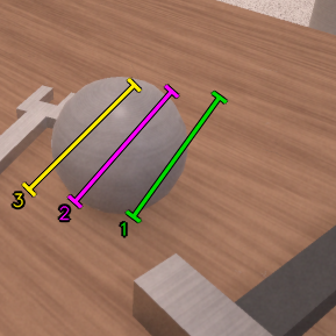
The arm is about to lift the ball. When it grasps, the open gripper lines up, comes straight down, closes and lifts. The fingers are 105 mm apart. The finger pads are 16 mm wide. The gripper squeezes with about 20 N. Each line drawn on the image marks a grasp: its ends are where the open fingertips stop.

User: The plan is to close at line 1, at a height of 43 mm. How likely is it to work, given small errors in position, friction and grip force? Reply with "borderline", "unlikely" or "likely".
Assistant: unlikely
